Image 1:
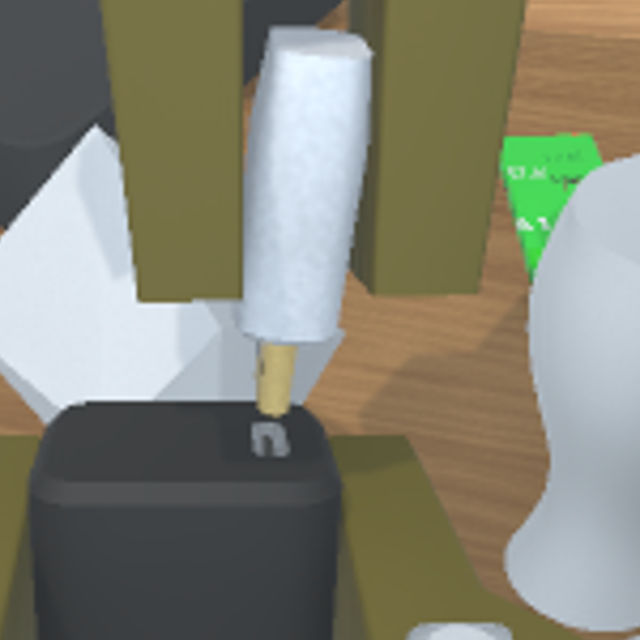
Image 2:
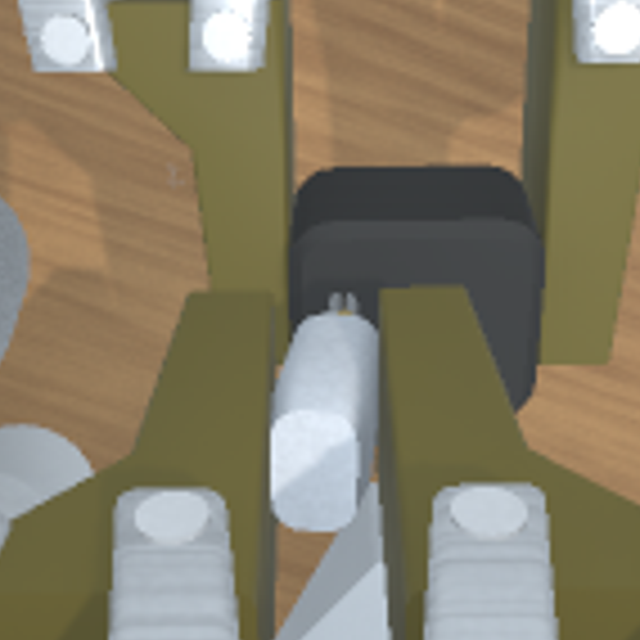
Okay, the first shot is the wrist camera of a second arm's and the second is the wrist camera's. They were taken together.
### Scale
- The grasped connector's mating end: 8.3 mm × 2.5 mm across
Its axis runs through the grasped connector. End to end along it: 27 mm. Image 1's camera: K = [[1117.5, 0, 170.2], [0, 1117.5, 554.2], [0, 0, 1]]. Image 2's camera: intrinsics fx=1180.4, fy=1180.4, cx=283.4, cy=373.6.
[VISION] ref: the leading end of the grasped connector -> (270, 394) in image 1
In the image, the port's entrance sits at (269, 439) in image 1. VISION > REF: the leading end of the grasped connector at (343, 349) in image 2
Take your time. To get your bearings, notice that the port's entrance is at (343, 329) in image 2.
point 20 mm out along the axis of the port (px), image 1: (278, 194)
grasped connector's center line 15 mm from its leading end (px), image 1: (295, 216)
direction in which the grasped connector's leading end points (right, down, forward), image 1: [-0.08, 0.82, 0.57]
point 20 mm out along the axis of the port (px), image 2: (342, 440)
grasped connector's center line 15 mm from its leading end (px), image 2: (329, 409)
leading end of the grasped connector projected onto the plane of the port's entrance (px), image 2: (343, 329)
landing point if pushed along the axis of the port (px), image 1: (268, 439)

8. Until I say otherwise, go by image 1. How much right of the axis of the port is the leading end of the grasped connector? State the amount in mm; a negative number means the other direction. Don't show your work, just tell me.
-0.1

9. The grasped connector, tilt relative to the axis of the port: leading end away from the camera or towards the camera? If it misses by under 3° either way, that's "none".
away

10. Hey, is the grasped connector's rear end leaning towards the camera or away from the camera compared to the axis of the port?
towards

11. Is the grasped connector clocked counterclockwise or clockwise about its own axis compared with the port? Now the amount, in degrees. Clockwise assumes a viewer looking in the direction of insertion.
0°

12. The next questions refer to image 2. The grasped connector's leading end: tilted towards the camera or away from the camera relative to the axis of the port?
away

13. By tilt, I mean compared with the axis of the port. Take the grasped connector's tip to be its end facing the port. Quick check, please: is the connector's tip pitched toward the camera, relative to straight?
No
